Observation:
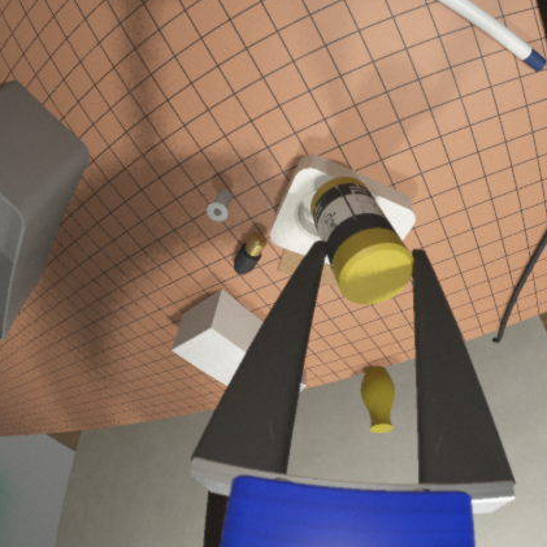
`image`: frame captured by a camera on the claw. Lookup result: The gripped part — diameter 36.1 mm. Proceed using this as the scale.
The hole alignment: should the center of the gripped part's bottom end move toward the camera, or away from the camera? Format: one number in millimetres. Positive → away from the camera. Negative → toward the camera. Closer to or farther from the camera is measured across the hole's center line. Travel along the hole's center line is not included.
13
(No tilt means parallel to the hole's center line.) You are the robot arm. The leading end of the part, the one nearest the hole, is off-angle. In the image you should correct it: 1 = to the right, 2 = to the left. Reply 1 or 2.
1
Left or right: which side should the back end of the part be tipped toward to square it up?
Left
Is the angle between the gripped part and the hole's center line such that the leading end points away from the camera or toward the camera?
away
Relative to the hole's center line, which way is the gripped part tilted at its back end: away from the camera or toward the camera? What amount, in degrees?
toward, 2°
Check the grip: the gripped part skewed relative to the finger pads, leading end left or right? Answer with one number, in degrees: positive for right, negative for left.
-22
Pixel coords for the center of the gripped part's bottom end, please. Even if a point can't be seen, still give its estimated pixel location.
(340, 203)
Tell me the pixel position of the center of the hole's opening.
(327, 216)
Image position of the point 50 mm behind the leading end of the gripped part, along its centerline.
(366, 254)
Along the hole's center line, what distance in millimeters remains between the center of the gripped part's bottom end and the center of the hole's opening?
4 mm
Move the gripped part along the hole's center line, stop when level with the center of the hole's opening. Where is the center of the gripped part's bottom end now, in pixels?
(340, 199)
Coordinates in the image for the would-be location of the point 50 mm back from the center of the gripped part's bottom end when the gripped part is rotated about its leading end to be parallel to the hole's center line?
(339, 259)
